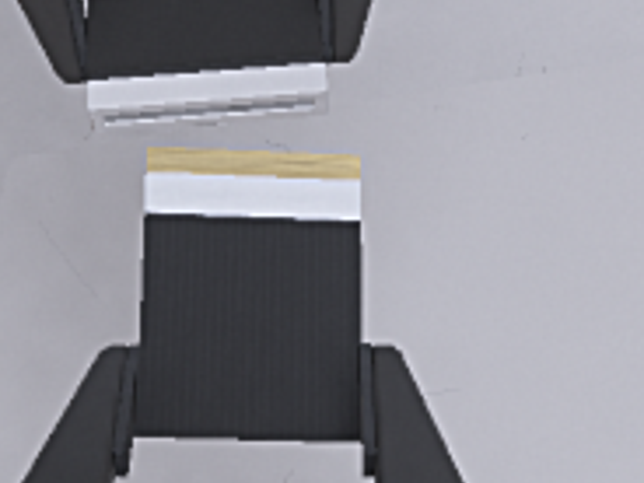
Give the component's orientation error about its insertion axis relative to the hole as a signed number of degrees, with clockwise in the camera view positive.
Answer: 6°

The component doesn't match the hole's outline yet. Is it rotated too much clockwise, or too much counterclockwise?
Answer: It's rotated too much clockwise.

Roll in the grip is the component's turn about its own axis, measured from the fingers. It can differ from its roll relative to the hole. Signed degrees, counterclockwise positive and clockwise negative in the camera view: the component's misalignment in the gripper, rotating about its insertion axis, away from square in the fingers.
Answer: -6°

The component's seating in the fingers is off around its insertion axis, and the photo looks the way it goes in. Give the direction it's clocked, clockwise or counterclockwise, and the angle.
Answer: clockwise, 6°

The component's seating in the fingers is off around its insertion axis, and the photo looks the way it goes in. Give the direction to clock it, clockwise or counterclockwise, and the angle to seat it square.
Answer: counterclockwise, 6°

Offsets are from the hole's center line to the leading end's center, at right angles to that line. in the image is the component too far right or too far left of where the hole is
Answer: too far right

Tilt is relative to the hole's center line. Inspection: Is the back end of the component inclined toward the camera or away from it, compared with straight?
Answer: The back end is inclined 9° away from the camera.

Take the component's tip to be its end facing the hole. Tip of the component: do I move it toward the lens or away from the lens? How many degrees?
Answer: Away from the lens, 9°

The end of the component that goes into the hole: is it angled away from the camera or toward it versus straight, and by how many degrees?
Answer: Toward the camera, 9°

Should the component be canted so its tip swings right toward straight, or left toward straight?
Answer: Left

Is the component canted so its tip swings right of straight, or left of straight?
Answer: Right

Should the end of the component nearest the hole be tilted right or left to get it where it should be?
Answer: left

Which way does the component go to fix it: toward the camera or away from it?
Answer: Away from the camera, 5.1 mm.

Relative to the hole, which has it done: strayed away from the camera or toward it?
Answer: toward
